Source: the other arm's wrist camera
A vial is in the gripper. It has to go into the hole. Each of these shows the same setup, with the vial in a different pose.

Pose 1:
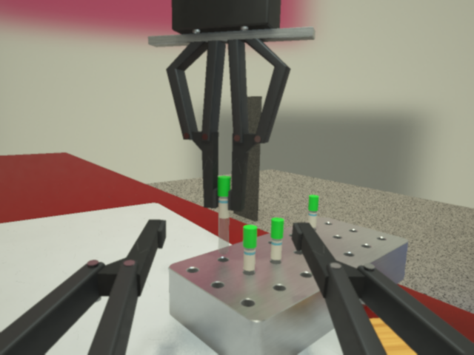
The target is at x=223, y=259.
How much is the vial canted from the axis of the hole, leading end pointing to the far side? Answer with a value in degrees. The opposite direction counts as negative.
0

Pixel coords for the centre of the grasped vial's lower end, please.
x=223, y=254

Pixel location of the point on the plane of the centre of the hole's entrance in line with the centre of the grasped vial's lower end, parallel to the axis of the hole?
x=223, y=259

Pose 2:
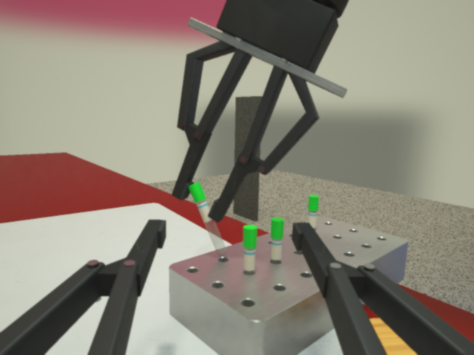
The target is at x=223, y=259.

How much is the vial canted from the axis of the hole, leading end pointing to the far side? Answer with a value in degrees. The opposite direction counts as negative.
-9

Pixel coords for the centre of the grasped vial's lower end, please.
x=223, y=255

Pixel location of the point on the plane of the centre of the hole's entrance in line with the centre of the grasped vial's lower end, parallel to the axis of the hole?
x=223, y=258

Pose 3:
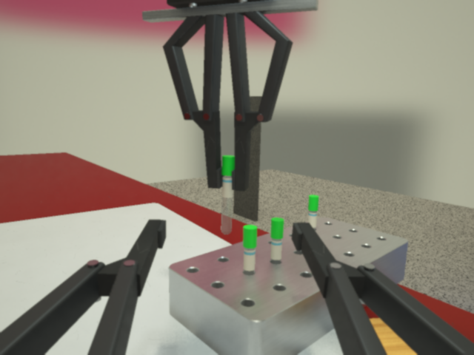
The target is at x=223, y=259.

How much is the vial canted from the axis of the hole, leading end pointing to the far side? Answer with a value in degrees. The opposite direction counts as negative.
0

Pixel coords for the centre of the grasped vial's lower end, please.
x=226, y=234

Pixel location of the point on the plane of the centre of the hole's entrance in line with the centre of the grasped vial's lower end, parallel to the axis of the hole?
x=225, y=258

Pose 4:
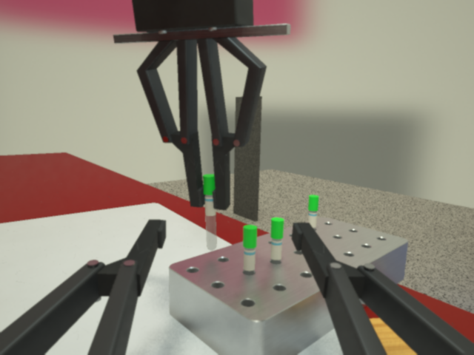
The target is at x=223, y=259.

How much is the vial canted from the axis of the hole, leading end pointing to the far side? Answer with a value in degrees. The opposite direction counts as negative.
3

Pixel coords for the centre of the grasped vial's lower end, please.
x=211, y=249

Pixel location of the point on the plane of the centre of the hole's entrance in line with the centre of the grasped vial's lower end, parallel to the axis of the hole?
x=211, y=255

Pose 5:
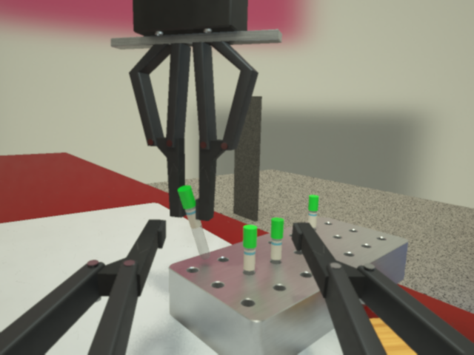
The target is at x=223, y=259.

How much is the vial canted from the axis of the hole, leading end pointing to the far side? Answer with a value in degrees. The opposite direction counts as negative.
12

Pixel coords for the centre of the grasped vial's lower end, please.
x=206, y=258

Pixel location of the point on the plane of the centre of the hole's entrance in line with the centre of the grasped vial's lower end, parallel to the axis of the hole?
x=206, y=261

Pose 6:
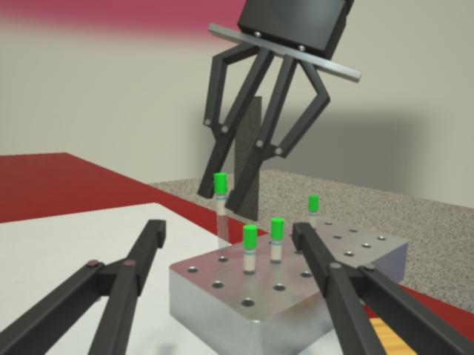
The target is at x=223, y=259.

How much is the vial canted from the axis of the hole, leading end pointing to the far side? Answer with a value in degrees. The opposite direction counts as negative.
-1

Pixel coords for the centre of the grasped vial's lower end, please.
x=223, y=251

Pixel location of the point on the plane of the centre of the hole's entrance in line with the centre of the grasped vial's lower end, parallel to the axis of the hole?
x=223, y=258
